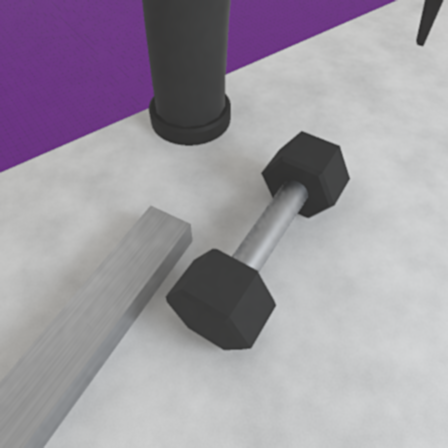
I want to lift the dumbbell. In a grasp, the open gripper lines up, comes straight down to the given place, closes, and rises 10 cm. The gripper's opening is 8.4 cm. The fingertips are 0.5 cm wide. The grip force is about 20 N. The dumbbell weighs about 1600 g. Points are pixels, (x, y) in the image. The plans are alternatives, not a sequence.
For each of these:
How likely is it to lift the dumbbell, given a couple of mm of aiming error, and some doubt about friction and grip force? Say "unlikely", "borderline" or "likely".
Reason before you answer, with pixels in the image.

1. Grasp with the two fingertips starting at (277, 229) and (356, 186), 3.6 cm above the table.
Way in: a finger hits the dumbbell at (274, 225).
Answer: unlikely

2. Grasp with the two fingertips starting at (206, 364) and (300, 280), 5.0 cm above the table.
Way in: clear.
Between the pads: nothing. They close 0.2 cm to the side of it.
Answer: unlikely
